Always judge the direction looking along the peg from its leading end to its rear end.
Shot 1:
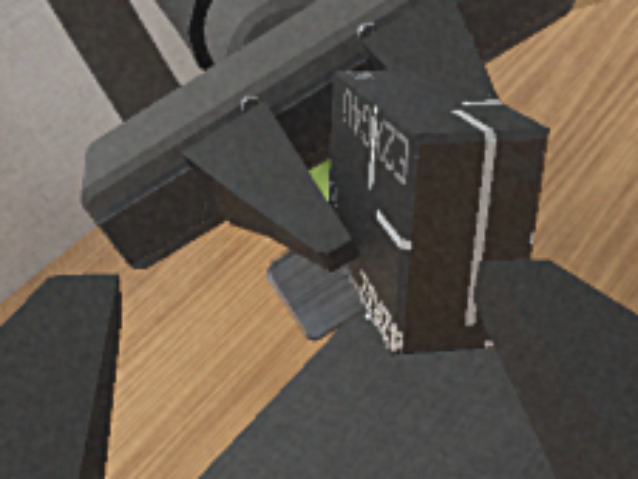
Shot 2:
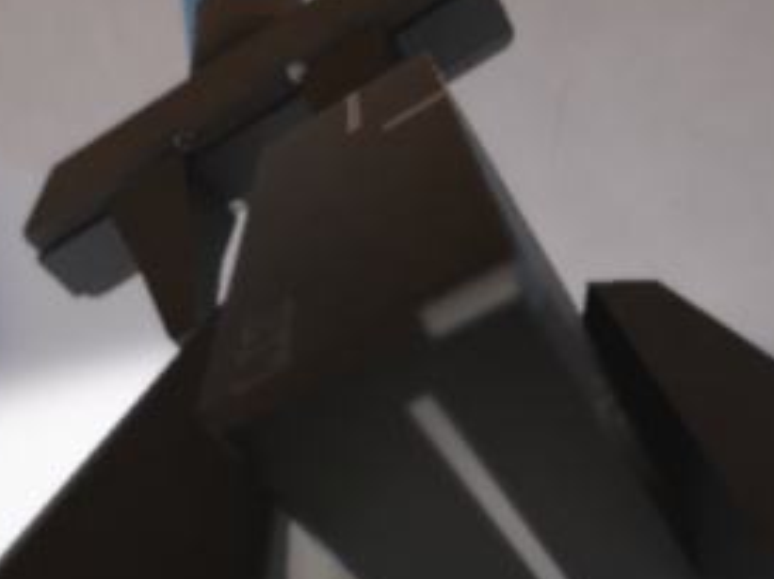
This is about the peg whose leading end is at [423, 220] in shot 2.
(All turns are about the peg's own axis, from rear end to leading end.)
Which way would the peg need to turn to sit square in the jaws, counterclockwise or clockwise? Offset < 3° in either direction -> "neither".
Counterclockwise
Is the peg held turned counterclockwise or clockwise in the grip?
Clockwise
